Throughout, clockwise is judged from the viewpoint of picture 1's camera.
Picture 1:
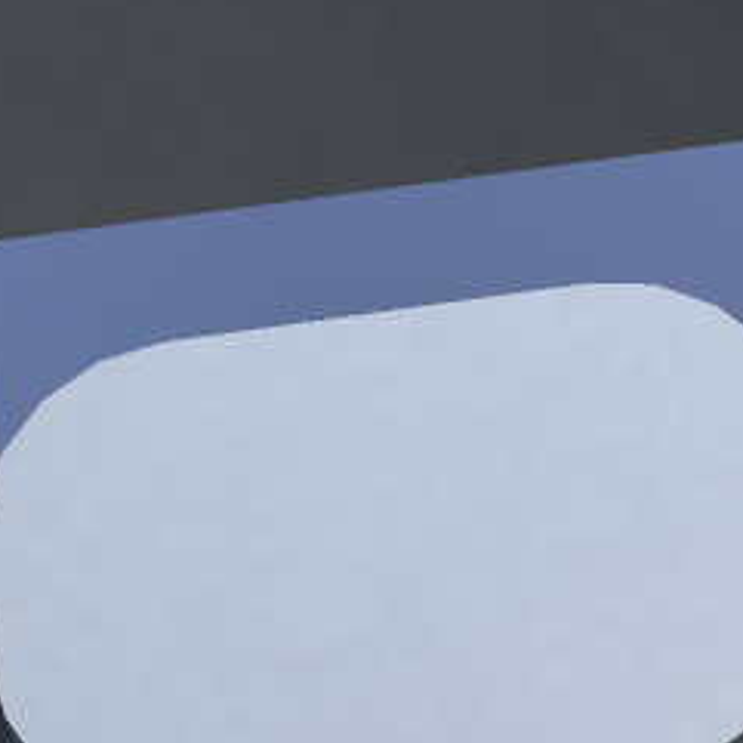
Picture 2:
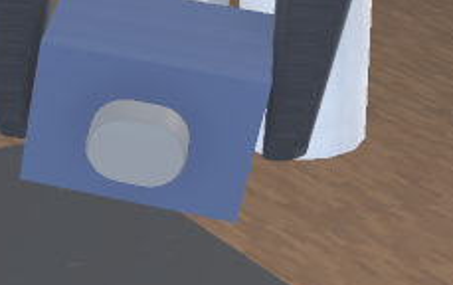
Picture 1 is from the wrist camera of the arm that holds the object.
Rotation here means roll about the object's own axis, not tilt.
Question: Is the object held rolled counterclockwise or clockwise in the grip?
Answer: Counterclockwise
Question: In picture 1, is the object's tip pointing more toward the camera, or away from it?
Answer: Away
